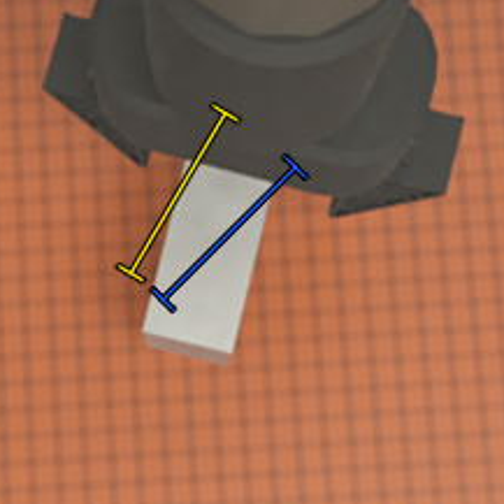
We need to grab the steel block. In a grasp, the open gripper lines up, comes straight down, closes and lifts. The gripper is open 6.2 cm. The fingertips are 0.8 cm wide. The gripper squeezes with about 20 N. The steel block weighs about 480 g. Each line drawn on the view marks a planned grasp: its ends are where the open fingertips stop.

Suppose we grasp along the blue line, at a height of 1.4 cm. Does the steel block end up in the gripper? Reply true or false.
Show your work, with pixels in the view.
Open fingertips: [162, 299] and [295, 167]
Way in: a finger hits the steel block at [152, 292].
Answer: false
